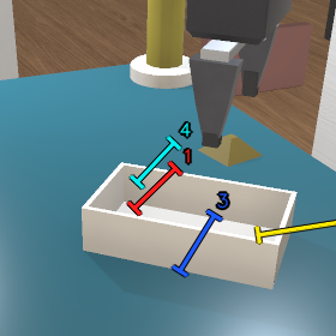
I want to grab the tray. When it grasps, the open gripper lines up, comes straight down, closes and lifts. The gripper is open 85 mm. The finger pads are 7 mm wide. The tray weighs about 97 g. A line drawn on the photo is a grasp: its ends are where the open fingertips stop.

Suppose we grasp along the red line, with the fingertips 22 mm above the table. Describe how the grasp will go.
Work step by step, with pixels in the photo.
Open fingertips: (134, 208) and (175, 168)
Way in: clear.
The fingers overlap it by 18 mm from their tips.
Width at the pads: 4 mm
Once gripped, the pads press on it head-on.
Weight: about 97 g
Center of mass: (190, 227), 61 mm horizontally from the middle of where it's gripped
The pads can hold that.
Answer: It's held firmly, and lifts cleanly.
